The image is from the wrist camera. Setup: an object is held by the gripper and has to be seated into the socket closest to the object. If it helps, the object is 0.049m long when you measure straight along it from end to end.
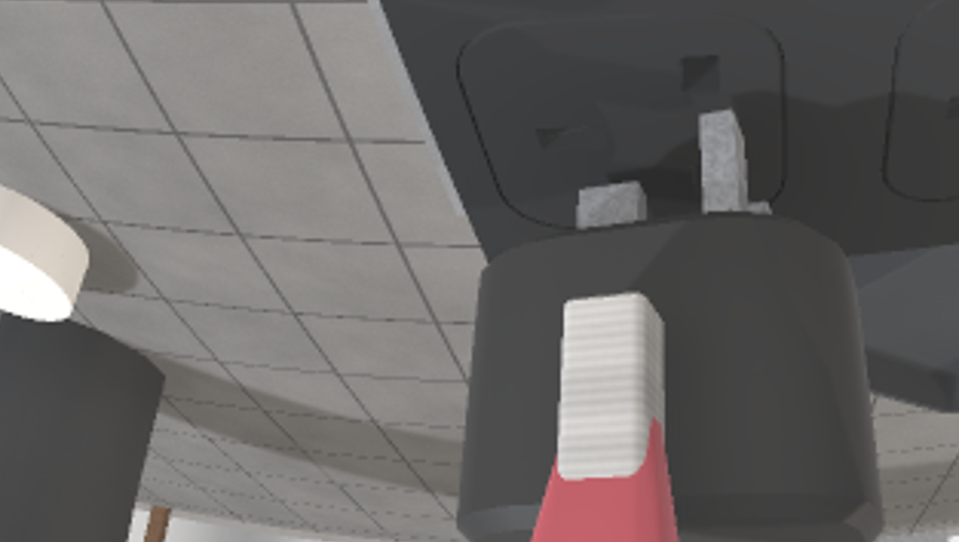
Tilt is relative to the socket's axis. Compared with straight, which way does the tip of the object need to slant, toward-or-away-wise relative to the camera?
Away from the camera
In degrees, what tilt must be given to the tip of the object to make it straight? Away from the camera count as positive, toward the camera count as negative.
+2°
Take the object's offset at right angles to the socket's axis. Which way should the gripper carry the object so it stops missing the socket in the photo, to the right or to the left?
It should carry it to the left.
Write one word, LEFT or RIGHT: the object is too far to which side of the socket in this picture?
RIGHT
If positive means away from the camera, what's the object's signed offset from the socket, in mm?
+6.1 mm
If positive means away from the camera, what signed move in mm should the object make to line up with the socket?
-6.1 mm
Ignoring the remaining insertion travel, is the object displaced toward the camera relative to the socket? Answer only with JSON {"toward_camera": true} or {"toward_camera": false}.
{"toward_camera": false}
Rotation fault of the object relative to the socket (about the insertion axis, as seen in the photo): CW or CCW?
CCW
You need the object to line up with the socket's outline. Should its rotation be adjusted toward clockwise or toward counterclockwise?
It should be adjusted toward clockwise.
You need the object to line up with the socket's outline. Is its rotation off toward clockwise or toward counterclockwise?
It's off toward counterclockwise.
